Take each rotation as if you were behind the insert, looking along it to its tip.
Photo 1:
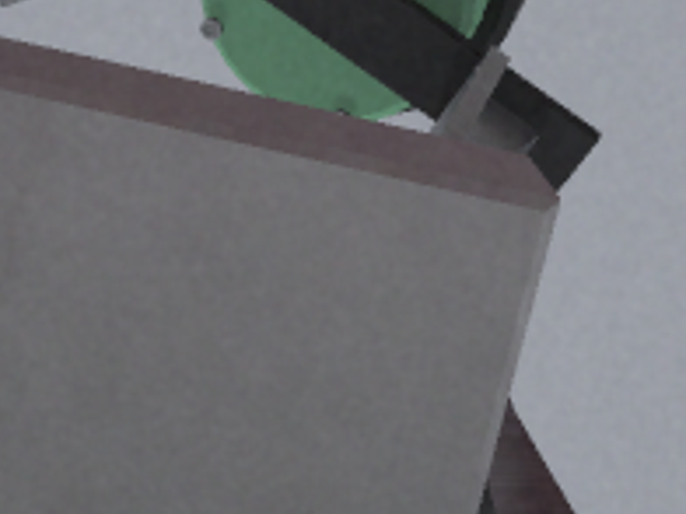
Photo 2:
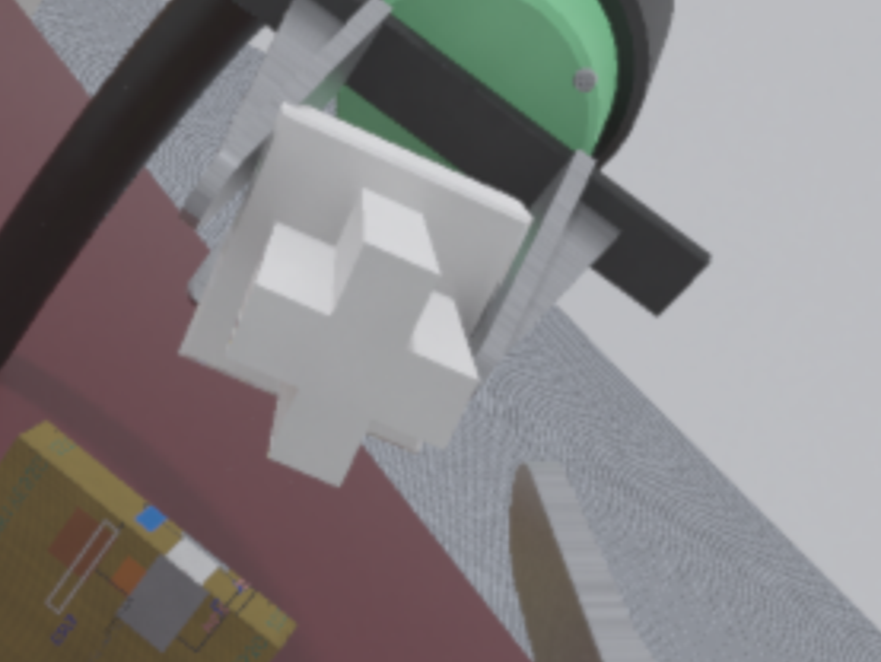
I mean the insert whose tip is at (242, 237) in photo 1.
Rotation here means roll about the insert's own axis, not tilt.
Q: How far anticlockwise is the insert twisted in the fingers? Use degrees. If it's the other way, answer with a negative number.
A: -12
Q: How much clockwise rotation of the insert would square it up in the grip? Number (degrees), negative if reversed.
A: -12
